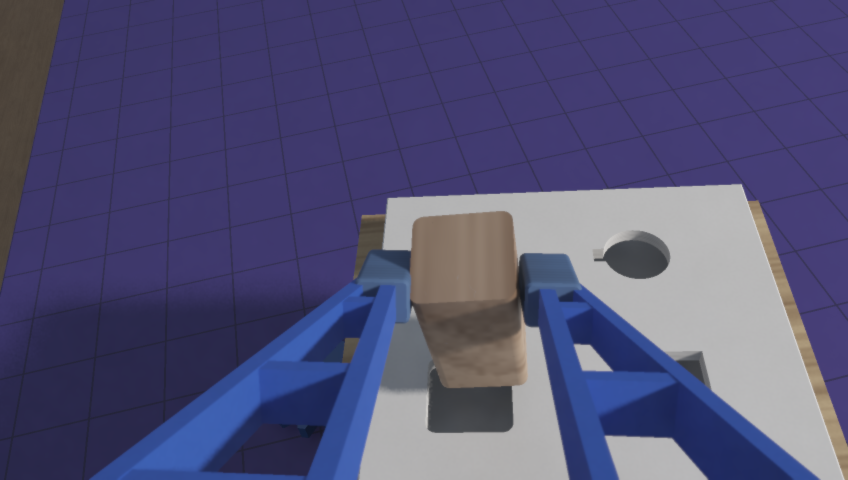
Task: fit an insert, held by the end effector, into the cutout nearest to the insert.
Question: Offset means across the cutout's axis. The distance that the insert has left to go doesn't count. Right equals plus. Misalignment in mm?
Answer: 4 mm
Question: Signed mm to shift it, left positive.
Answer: 4 mm
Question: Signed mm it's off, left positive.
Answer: -4 mm
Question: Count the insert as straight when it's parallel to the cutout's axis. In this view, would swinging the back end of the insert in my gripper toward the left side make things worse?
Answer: Yes
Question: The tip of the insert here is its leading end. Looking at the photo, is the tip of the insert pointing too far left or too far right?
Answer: It's pointing too far right.
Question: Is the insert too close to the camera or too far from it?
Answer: Too far
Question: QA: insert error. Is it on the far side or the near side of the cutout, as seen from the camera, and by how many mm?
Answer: Far side, 5 mm
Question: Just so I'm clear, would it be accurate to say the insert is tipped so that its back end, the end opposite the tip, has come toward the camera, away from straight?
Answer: Yes
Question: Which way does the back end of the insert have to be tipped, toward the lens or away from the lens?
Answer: Away from the lens
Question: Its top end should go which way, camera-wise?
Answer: Away from the camera.
